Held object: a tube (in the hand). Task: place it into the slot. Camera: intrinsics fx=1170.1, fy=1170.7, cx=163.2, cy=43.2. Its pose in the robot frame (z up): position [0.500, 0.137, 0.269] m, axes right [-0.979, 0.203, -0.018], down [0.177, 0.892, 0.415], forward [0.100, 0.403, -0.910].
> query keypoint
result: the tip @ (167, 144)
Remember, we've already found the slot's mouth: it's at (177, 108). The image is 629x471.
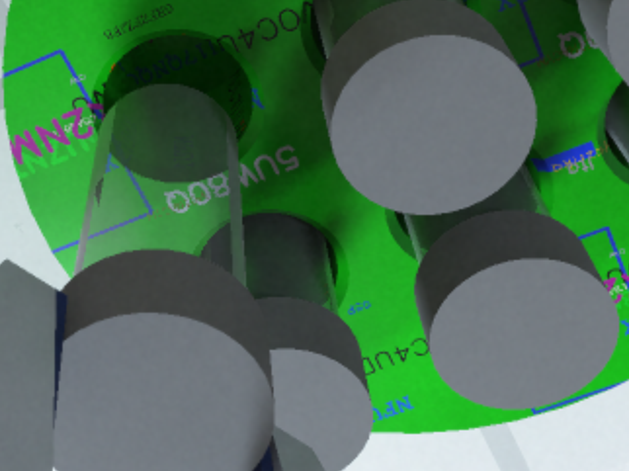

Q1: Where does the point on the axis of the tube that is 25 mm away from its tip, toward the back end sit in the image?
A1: (163, 218)
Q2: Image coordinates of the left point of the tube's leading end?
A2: (104, 143)
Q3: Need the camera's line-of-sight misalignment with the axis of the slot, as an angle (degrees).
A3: 28°
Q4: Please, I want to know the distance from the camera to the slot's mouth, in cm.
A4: 21.5 cm
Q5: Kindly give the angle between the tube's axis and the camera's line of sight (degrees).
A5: 27°
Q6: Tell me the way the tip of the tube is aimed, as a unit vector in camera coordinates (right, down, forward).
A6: [0.03, -0.38, 0.92]
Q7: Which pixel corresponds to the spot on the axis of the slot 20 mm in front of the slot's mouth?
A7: (176, 164)
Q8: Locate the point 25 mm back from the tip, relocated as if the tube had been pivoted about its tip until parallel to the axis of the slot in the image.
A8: (165, 223)
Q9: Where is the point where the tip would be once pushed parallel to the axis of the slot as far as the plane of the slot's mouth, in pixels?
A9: (168, 120)
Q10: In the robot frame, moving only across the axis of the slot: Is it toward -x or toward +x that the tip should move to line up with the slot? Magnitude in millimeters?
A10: -x, 2 mm
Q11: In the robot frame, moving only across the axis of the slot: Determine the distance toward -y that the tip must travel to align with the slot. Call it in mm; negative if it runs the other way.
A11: +2
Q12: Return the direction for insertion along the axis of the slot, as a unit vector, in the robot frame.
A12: [0.00, 0.00, -1.00]
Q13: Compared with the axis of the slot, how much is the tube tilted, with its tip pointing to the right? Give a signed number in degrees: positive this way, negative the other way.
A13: +1
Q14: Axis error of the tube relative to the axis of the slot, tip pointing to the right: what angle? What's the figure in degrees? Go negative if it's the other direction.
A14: +1
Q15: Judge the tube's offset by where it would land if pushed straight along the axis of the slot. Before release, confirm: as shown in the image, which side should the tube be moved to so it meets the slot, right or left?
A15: Right
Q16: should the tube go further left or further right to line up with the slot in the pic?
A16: further right
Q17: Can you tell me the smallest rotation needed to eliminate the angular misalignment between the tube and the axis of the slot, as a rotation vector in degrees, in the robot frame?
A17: [-2, 0, 0]
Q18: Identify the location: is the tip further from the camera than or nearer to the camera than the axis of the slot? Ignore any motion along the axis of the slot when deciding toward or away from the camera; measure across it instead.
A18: further
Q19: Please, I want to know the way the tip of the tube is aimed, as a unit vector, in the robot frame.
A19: [0.00, 0.04, -1.00]
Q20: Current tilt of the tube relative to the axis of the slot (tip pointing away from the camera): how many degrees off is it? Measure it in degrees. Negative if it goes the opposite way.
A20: +2
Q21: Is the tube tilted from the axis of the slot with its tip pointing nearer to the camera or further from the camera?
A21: further
